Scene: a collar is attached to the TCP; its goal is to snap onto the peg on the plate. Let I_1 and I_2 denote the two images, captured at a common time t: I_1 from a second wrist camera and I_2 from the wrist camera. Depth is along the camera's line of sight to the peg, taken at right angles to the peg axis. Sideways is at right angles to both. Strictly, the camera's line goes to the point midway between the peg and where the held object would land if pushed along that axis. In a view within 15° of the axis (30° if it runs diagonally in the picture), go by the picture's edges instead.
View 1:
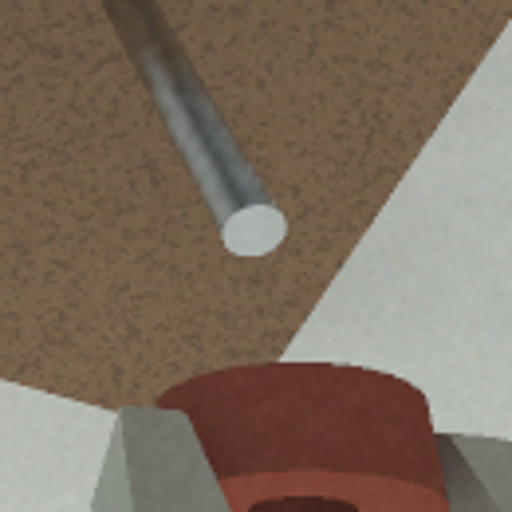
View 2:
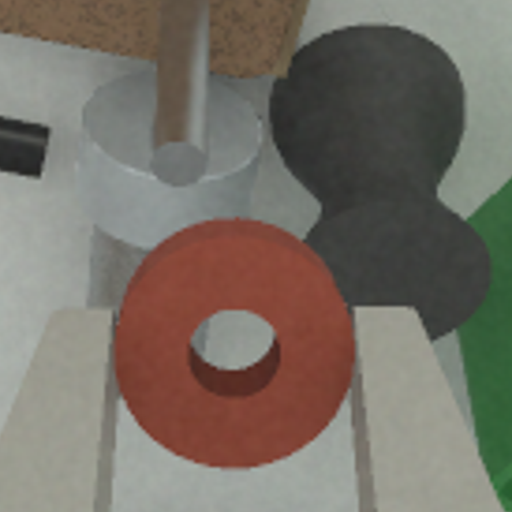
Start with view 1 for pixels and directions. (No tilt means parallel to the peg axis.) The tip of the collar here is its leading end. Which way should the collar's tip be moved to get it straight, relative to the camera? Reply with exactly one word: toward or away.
away

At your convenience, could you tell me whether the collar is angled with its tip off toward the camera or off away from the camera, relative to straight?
Toward

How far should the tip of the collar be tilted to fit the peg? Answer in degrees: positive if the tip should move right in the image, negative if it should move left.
-18°

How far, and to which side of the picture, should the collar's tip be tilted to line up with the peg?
18° to the left

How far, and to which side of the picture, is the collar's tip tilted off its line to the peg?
18° to the right

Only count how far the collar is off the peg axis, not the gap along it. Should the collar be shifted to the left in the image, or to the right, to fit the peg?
It should be shifted to the right.

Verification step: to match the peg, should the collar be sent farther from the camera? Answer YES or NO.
YES

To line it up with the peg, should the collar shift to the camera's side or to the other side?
the other side
